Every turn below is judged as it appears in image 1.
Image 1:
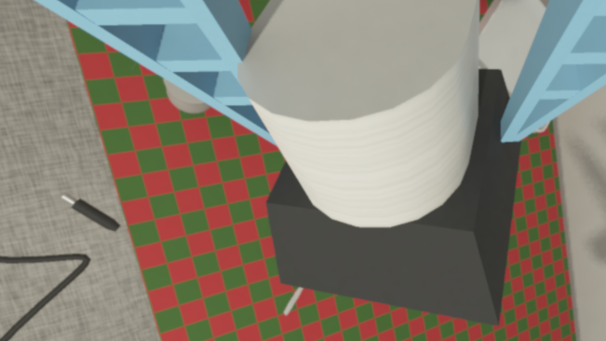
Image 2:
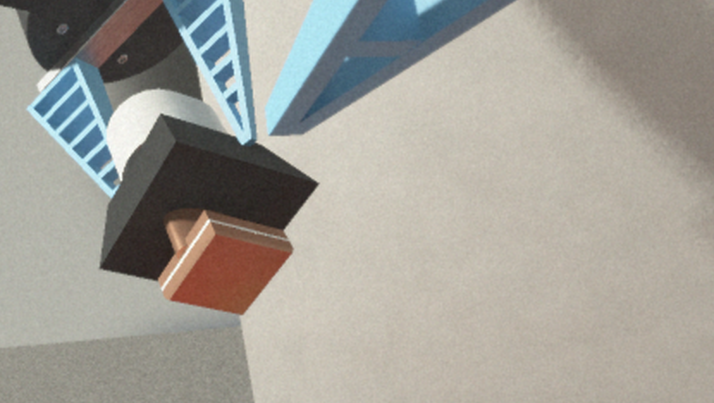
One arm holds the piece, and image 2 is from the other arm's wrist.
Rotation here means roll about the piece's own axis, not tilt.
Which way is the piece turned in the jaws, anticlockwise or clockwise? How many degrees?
15.0 degrees clockwise
